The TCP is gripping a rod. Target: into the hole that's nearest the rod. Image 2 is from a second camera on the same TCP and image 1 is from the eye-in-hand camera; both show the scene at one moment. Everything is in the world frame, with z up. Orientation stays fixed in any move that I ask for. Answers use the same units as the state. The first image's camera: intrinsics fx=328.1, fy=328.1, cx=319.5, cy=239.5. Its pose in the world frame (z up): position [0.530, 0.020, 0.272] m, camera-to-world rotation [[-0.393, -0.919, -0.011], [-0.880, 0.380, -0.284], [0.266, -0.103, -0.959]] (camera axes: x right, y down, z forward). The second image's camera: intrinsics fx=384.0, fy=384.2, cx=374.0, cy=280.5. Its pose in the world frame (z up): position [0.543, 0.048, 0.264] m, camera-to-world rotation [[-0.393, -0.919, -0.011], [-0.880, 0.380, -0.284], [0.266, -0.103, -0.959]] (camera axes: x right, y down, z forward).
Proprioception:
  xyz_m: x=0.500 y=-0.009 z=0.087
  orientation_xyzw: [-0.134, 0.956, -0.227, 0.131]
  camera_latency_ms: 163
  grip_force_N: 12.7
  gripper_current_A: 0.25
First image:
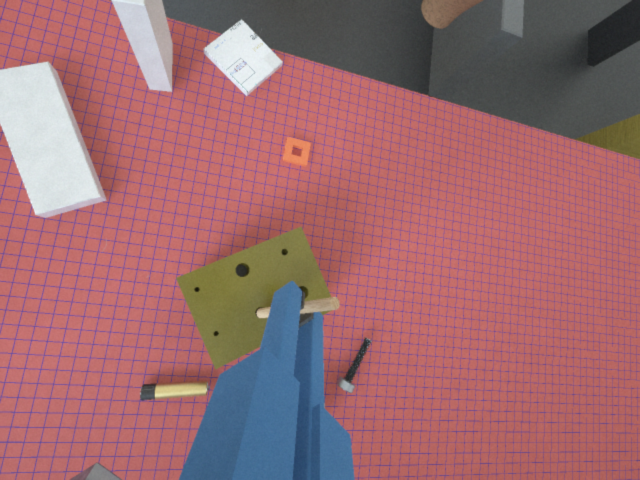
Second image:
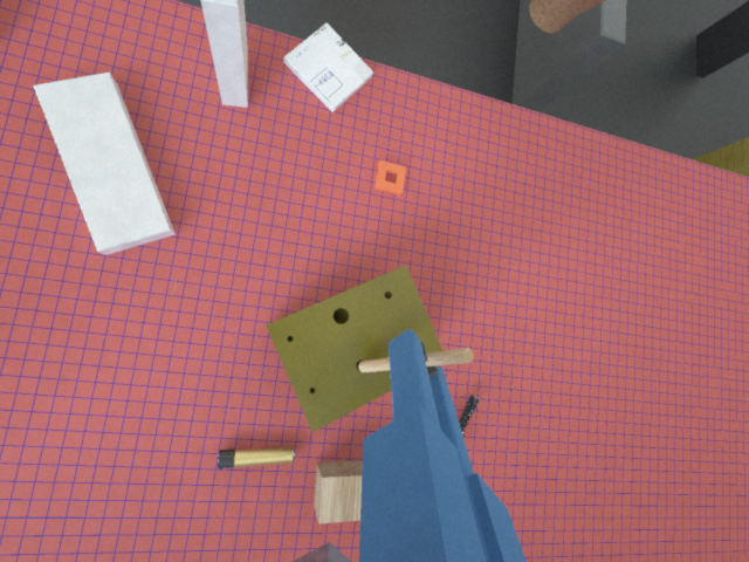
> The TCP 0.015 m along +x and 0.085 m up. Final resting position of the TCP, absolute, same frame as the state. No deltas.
x=0.515 y=-0.009 z=0.172

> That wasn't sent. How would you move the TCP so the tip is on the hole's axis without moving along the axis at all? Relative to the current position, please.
x=0.000 y=-0.001 z=0.000
